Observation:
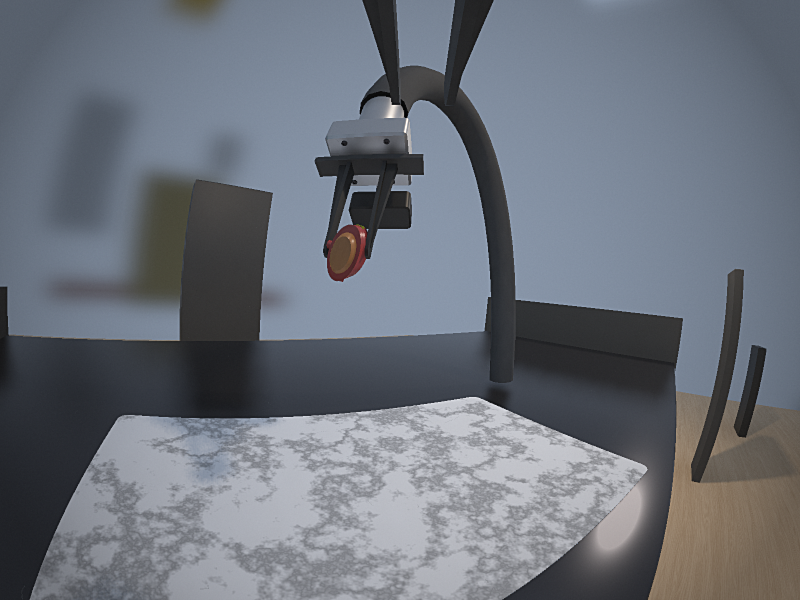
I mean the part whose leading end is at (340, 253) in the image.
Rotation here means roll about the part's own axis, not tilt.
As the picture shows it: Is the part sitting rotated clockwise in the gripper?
yes

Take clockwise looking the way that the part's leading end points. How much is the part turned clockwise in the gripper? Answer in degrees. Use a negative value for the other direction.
-18
